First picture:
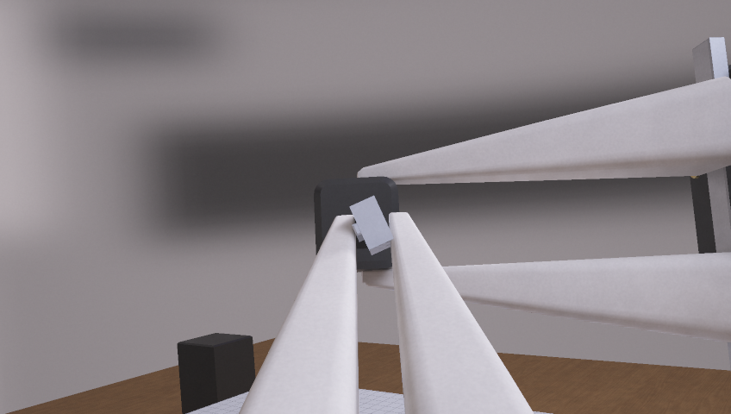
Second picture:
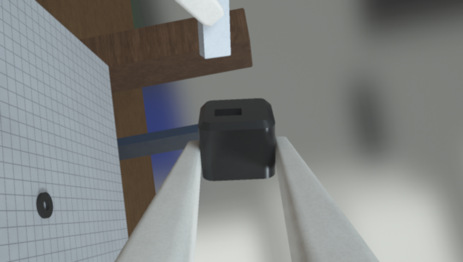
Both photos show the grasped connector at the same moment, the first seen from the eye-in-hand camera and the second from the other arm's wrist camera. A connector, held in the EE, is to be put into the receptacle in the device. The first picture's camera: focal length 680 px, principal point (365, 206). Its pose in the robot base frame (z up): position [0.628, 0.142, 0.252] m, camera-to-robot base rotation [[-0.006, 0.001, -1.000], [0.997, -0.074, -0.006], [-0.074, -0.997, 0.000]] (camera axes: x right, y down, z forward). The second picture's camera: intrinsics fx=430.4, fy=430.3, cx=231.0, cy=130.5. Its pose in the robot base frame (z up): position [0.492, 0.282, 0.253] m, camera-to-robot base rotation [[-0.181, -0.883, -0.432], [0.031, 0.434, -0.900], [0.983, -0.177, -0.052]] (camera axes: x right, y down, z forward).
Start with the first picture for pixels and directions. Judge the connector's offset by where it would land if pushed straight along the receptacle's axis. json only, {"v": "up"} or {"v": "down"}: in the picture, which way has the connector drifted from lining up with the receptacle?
{"v": "down"}
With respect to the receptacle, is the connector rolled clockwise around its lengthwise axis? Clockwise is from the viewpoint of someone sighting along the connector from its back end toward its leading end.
no
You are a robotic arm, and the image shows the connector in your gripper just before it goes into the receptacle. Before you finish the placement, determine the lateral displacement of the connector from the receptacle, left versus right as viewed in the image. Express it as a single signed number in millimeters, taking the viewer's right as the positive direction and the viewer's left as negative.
+2.9 mm
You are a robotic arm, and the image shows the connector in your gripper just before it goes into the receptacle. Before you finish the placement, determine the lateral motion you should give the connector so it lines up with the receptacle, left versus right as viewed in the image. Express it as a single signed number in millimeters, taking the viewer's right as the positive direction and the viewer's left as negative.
-2.9 mm
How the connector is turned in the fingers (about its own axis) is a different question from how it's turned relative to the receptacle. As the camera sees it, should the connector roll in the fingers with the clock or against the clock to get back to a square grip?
with the clock
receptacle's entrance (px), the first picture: (364, 231)
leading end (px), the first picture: (374, 235)
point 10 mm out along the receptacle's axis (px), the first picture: (363, 228)
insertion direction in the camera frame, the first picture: [0.02, 0.13, 0.99]
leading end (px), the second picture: (215, 55)
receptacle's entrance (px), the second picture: (228, 112)
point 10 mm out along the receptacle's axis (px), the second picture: (226, 85)
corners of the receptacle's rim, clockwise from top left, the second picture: (214, 109), (241, 108), (241, 115), (214, 116)
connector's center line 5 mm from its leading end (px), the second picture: (214, 40)
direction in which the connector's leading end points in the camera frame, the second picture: [0.03, 0.91, 0.42]
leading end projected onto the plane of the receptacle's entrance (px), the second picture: (219, 115)
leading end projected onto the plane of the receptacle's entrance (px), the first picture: (374, 242)
